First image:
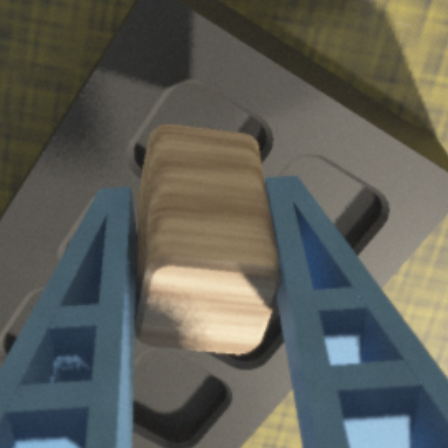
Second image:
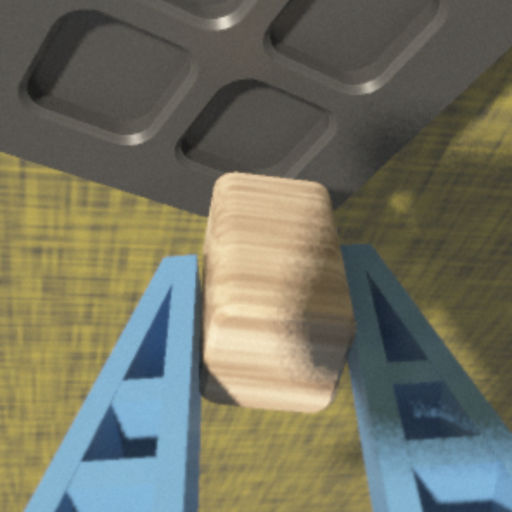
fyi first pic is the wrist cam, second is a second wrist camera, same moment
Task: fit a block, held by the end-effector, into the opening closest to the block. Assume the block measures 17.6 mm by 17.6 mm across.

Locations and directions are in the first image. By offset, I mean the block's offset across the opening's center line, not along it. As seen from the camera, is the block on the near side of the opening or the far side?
near
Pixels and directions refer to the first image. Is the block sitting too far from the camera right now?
No
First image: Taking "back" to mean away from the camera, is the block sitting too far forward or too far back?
too far forward
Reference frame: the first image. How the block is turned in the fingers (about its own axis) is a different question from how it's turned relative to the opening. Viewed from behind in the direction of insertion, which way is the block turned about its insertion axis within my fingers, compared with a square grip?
Clockwise
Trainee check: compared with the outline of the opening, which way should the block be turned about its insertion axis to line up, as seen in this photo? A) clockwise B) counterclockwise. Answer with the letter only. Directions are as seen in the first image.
A
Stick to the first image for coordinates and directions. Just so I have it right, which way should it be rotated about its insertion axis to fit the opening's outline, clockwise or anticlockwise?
Clockwise
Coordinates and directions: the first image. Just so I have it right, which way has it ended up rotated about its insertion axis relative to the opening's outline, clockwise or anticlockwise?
Anticlockwise
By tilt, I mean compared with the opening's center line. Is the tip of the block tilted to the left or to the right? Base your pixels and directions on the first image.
The tip is tilted to the left.
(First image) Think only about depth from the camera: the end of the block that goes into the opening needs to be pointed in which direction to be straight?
Away from the camera
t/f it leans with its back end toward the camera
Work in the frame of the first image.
false
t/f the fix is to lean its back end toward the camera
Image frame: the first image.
true
